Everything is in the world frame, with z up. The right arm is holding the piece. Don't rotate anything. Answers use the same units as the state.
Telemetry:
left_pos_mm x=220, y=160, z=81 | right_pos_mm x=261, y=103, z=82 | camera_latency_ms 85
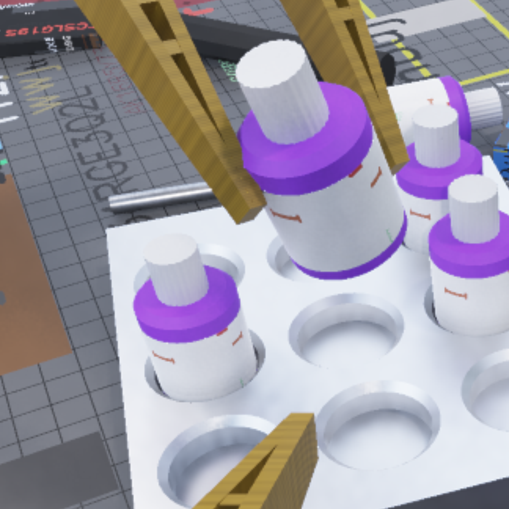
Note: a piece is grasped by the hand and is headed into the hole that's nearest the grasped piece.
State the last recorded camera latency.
85 ms
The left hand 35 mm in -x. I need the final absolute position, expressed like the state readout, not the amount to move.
x=185, y=160, z=81
